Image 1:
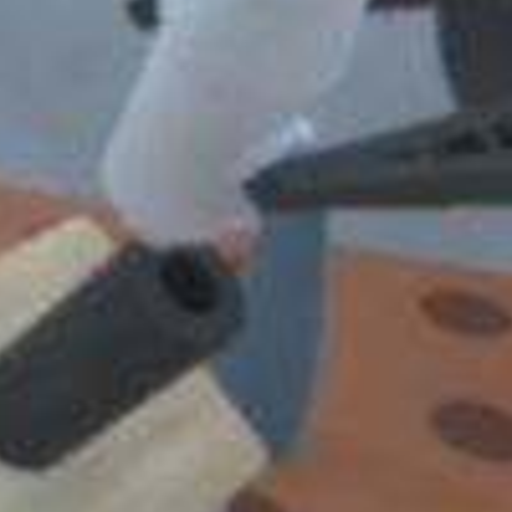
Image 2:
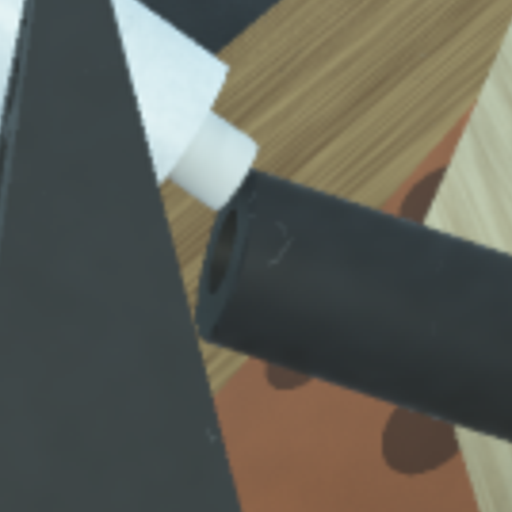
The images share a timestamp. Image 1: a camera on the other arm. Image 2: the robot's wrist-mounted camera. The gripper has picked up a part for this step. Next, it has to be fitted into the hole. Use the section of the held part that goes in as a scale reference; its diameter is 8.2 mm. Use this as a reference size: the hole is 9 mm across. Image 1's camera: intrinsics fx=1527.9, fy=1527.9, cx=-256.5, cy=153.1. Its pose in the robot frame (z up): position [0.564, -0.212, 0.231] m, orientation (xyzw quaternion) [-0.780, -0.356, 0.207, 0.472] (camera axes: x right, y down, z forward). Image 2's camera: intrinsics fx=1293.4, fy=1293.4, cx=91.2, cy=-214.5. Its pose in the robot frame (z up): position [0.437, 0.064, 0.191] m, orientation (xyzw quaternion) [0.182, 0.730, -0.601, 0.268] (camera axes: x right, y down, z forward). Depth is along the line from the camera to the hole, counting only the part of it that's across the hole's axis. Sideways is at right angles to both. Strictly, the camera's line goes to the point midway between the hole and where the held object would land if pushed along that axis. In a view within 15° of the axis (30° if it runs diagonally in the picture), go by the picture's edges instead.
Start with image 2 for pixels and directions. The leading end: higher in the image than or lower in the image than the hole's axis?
higher
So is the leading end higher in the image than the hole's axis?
yes
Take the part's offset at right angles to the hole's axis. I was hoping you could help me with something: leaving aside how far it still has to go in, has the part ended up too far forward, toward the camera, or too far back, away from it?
forward
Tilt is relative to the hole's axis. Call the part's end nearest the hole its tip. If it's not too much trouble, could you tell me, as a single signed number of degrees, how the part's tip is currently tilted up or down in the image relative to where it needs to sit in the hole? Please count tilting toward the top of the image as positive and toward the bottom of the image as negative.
-17°
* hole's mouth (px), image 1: [188, 283]
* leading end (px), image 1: [154, 223]
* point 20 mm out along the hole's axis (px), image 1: [290, 204]
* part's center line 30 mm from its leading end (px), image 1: [238, 58]
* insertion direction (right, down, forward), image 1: [-0.38, 0.53, 0.76]
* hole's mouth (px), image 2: [222, 251]
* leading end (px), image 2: [236, 177]
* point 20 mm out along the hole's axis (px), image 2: [43, 191]
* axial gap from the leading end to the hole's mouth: 2 mm
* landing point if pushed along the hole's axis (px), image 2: [250, 181]
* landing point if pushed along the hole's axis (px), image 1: [147, 229]
